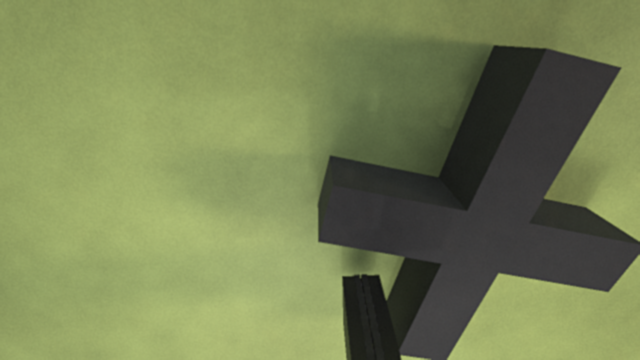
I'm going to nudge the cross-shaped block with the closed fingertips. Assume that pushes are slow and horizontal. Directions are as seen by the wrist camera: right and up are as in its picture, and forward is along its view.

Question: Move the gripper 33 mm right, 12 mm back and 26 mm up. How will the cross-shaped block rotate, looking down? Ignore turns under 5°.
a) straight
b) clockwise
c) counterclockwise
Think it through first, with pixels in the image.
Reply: The push goes from (360, 298) to (480, 224).
In the image, it goes mostly right.
The center of mass is at (466, 222). Projected to the push's height, it's at (471, 228).
The push's line passes through the center of mass.
Pushing right, through the center of mass, slides it with almost no turn.
Answer: a
